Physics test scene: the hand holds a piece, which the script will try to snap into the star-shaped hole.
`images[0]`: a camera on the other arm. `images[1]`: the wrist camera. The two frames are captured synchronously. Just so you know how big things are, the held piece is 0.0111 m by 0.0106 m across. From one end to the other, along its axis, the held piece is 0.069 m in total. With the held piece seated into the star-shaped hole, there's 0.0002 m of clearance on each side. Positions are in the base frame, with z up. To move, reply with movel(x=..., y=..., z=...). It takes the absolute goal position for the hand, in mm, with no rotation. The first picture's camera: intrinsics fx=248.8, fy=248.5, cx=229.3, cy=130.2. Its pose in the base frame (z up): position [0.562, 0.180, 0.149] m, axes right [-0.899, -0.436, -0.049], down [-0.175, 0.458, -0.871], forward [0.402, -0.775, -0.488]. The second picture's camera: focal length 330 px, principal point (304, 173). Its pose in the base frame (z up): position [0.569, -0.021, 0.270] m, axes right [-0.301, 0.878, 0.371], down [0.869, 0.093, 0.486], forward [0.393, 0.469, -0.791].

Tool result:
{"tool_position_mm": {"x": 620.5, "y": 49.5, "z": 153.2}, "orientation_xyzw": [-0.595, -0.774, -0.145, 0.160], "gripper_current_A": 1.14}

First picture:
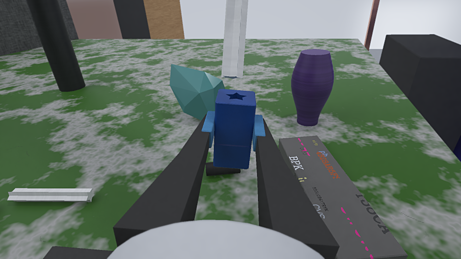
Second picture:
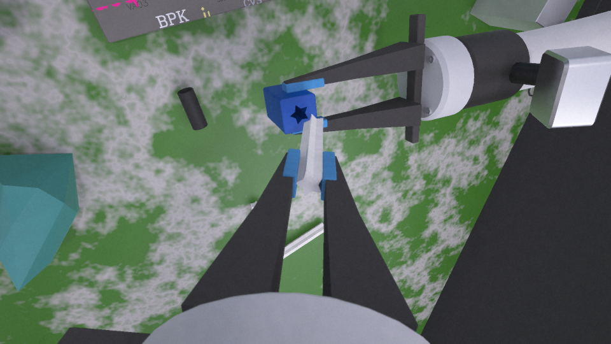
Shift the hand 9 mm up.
movel(x=620.5, y=49.5, z=162.2)

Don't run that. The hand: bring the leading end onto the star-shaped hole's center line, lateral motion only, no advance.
movel(x=619.1, y=44.3, z=152.8)
